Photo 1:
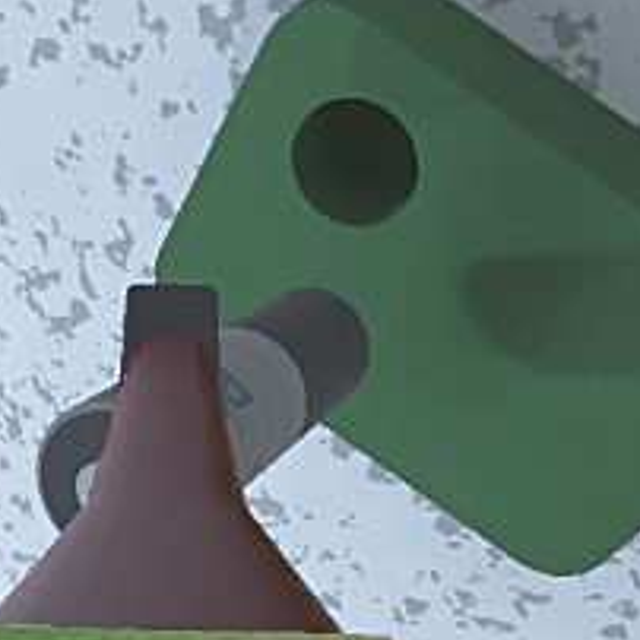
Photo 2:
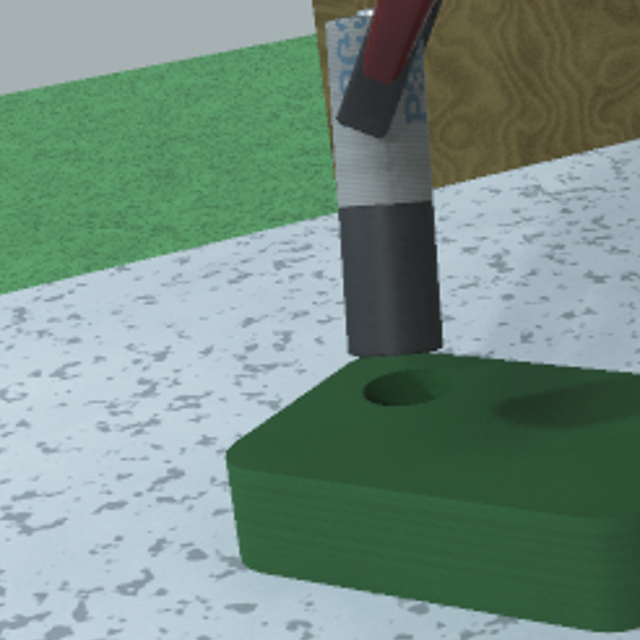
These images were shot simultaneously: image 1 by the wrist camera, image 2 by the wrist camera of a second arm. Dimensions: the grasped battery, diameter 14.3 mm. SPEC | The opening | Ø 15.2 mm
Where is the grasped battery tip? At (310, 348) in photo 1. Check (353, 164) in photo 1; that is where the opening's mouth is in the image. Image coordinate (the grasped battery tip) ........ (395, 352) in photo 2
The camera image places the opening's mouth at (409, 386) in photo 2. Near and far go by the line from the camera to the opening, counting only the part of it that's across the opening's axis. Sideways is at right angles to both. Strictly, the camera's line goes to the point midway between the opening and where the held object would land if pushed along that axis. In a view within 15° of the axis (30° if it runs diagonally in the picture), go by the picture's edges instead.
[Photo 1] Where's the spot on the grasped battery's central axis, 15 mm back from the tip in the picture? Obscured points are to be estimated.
(264, 380)
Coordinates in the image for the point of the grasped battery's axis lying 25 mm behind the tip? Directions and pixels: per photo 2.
(384, 185)
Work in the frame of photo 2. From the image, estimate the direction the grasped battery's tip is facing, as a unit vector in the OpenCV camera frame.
[0.07, 1.00, -0.02]
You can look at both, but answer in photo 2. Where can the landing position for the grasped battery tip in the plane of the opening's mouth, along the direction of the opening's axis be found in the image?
(405, 430)
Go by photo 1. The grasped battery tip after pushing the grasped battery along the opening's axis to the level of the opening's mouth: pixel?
(348, 298)
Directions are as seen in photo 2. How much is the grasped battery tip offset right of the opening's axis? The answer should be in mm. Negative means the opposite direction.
-1
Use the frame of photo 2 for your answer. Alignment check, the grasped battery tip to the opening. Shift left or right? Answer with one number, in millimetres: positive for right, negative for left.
1
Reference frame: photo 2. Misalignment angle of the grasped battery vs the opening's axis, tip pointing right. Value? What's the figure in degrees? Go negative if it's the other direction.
-3
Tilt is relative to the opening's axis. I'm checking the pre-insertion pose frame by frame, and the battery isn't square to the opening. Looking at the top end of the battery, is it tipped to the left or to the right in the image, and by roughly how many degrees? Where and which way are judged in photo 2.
To the right, about 3°
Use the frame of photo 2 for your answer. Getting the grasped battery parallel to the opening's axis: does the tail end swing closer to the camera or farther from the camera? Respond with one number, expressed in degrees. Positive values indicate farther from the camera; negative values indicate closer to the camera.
-17
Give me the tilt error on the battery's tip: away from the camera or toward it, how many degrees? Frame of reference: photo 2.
Toward the camera, 17°
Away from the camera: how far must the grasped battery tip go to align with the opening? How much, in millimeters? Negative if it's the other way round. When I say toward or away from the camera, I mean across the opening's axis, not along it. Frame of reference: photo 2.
17
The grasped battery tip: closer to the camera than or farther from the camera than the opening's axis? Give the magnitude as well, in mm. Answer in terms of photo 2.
17 mm closer
